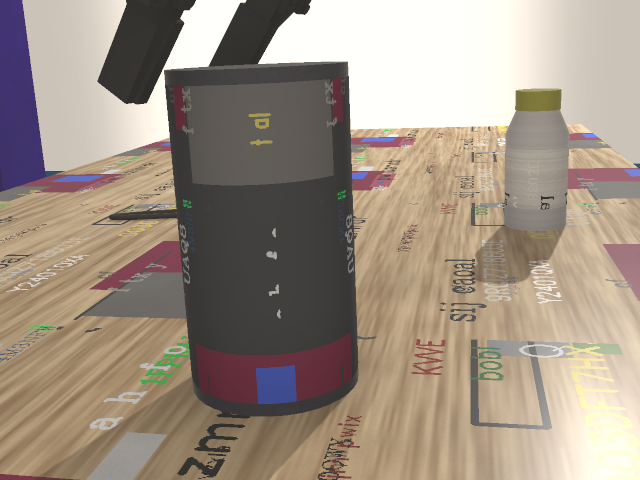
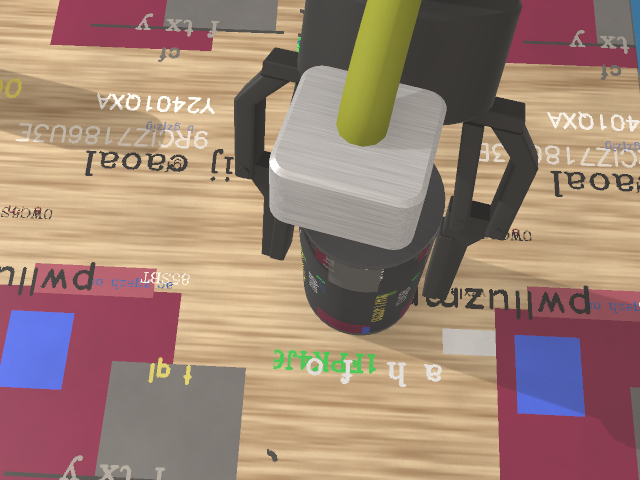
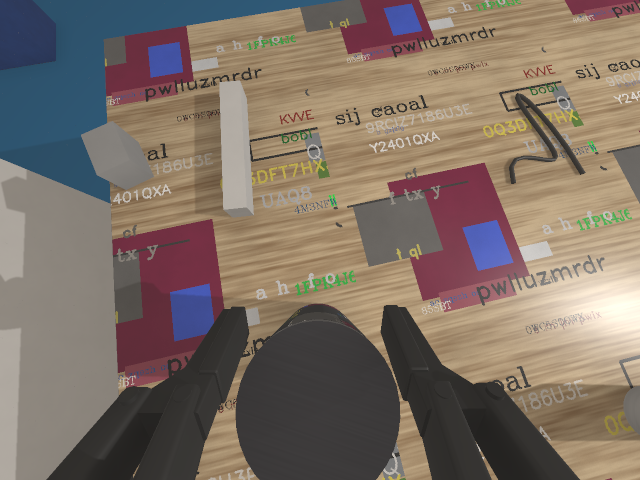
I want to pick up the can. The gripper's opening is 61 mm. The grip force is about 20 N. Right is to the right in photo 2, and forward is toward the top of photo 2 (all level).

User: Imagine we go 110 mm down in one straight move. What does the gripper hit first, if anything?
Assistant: The can
